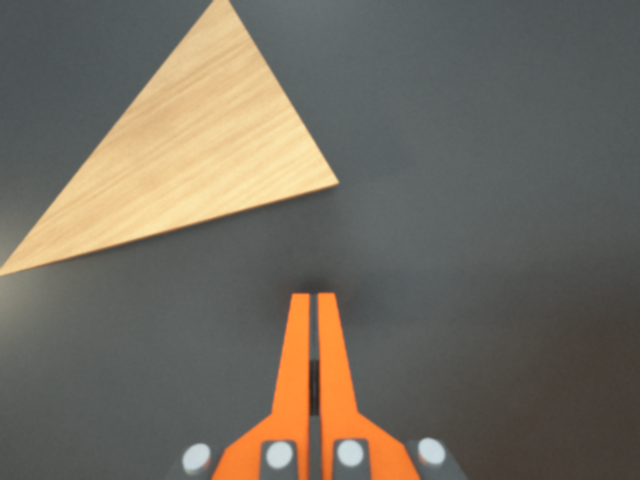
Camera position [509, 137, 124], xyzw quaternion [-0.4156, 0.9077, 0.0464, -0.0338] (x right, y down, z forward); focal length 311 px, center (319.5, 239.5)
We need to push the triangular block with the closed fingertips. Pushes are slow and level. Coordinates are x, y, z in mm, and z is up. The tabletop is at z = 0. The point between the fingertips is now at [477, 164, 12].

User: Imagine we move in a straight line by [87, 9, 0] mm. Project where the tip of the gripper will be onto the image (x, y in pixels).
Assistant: [130, 152]

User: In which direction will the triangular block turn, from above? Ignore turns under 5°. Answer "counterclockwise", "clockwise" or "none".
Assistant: clockwise
